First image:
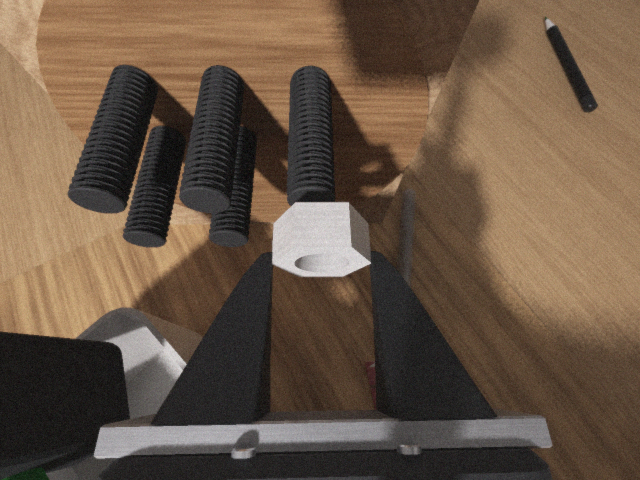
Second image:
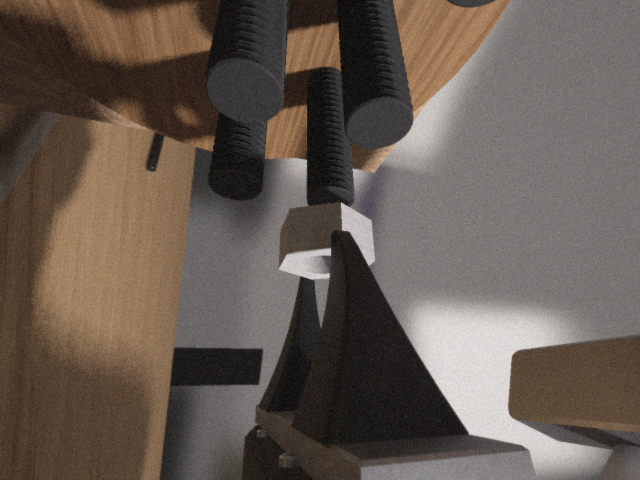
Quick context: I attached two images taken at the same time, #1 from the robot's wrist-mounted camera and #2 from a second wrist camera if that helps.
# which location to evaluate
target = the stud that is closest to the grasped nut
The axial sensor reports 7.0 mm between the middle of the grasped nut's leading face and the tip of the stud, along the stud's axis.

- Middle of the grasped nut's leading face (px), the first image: [320, 222]
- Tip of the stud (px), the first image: [311, 201]
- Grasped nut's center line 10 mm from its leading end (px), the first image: [321, 252]
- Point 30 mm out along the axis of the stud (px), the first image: [311, 294]
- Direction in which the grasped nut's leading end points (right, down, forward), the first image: [-0.02, -0.91, 0.40]
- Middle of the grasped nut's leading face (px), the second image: [324, 224]
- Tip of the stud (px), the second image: [330, 201]
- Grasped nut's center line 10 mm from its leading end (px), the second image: [325, 254]
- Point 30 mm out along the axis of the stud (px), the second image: [333, 293]
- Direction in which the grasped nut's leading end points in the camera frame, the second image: [-0.01, -0.91, 0.41]
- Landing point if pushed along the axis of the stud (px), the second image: [324, 205]
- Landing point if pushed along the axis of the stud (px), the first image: [320, 203]
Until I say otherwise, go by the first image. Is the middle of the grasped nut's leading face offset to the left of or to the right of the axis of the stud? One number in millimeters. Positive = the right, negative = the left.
3.0
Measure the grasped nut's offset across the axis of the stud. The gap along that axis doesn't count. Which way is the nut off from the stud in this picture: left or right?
right
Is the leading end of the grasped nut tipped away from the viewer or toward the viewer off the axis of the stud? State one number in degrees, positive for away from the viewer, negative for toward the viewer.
0
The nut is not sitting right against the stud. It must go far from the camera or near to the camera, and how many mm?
Near to the camera, by 1.3 mm.
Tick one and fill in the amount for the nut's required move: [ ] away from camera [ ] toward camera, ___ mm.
Toward camera, 1.3 mm
